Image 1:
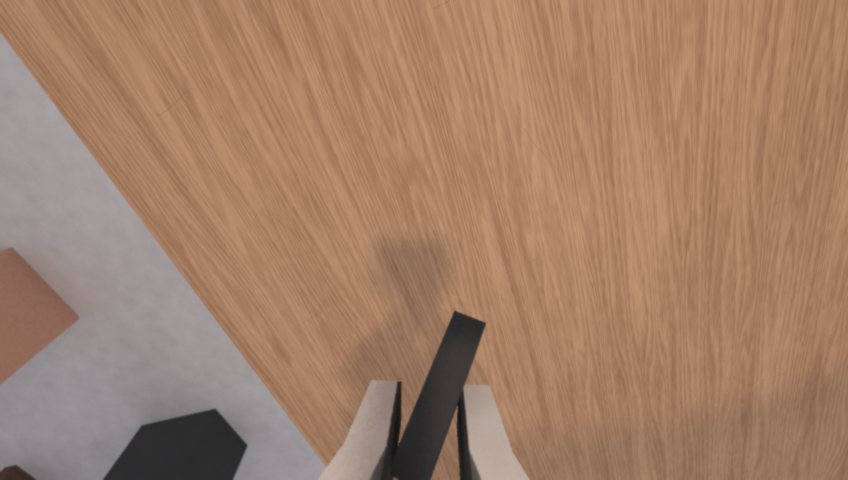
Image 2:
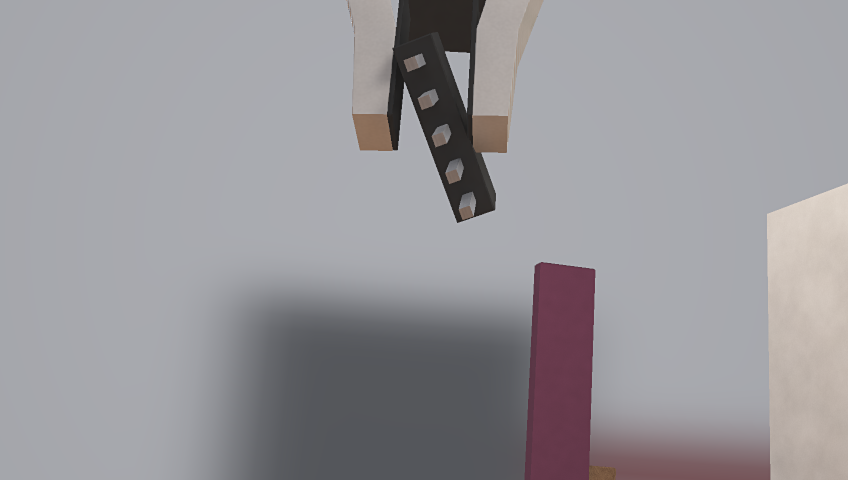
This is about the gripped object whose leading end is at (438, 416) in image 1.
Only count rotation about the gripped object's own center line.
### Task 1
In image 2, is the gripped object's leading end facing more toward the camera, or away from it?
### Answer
toward
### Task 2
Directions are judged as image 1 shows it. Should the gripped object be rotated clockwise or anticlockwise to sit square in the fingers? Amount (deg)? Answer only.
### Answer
anticlockwise, 21 degrees
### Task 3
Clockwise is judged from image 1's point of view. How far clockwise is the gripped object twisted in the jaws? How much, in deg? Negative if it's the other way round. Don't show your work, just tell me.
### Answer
21
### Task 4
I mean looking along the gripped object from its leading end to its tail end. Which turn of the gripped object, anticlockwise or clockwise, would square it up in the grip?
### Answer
clockwise
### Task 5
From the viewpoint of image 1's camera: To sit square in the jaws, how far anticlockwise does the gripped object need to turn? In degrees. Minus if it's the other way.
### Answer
21
